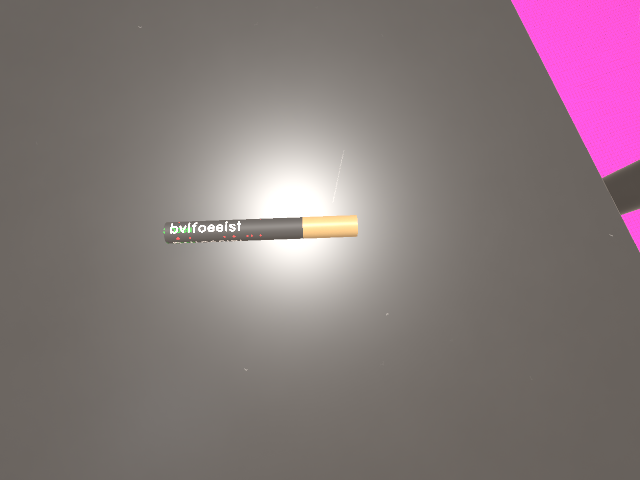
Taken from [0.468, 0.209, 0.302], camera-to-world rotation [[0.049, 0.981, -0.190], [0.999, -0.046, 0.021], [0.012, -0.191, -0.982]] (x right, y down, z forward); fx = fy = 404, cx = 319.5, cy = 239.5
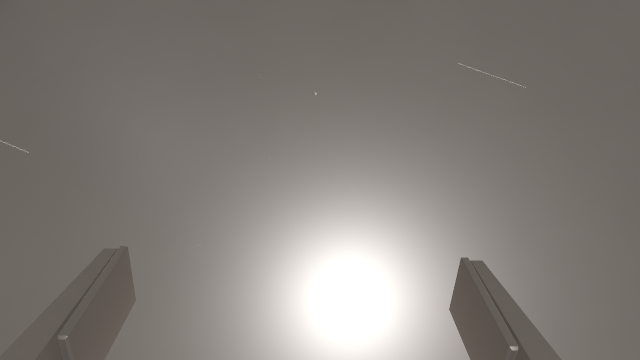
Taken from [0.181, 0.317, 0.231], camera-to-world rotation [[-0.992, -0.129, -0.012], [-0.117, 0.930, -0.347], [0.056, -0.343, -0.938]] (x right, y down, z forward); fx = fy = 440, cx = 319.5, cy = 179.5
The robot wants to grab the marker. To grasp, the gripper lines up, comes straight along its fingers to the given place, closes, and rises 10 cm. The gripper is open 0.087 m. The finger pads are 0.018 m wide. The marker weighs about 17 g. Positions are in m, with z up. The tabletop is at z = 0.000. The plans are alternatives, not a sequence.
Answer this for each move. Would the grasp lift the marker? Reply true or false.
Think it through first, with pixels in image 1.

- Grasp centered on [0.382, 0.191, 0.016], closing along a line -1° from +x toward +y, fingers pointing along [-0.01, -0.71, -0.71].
Open fingertips: [284, 144] and [285, 258]
Their height above the table: 0.016 m
Way in: clear.
The fingers overlap it by 0.010 m from their tips.
Width at the pads: 0.015 m
Once gripped, the pads press on it about 20° from head-on.
Weight: about 17 g
Center of mass: [263, 229]
The pads can hold that.
Answer: true

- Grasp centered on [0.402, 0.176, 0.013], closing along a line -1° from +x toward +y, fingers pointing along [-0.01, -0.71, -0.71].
Open fingertips: [265, 171] and [265, 288]
Their height above the table: 0.013 m
Way in: clear.
The fingers overlap it by 0.013 m from their tips.
Width at the pads: 0.015 m
Once gripped, the pads press on it head-on.
Weight: about 17 g
Center of mass: [263, 229]
The pads can hold that.
Answer: true

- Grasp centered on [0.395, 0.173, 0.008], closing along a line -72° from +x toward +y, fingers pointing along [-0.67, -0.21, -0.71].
Open fingertips: [206, 240] and [317, 201]
Their height above the table: 0.008 m
Way in: a finger hits the marker at [327, 222].
Answer: false
